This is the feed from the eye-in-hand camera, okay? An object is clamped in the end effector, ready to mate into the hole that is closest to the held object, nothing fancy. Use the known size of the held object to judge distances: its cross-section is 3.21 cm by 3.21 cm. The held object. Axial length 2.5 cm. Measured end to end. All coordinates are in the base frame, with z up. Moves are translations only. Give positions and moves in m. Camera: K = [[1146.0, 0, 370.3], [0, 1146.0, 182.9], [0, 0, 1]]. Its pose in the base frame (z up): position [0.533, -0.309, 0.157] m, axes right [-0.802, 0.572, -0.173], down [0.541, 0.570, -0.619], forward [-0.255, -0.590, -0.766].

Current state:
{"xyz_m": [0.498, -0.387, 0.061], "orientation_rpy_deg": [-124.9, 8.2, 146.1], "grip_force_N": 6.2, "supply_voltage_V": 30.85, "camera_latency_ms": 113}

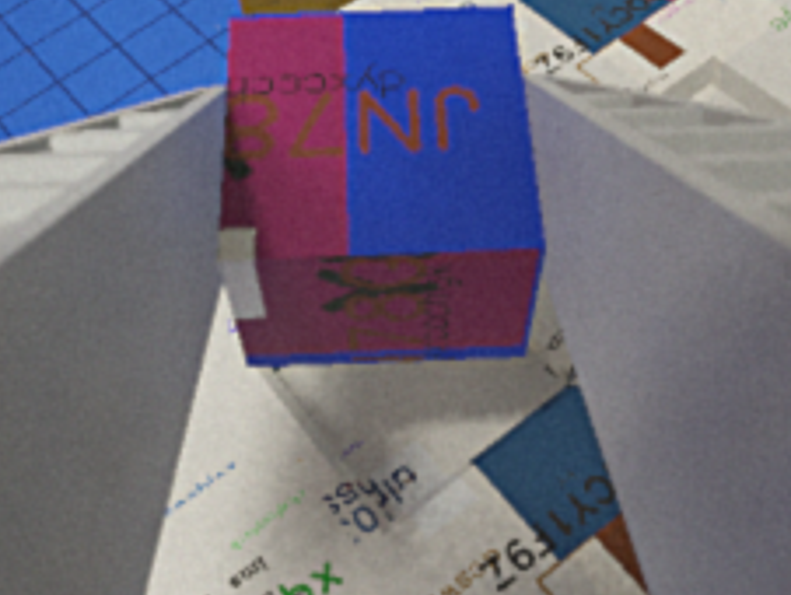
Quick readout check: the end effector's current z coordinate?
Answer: 0.061
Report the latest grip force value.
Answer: 6.2 N
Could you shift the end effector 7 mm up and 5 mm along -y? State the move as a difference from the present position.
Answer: [0.000, -0.005, 0.007]
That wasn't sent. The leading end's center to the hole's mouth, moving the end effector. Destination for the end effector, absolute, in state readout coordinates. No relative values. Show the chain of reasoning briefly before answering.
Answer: Now at [0.498, -0.387, 0.061]
Move by [0.000, -0.001, -0.031]
x: 0.498 + 0.000 = 0.498
y: -0.387 - 0.001 = -0.388
z: 0.061 - 0.031 = 0.030
So: [0.498, -0.388, 0.030]
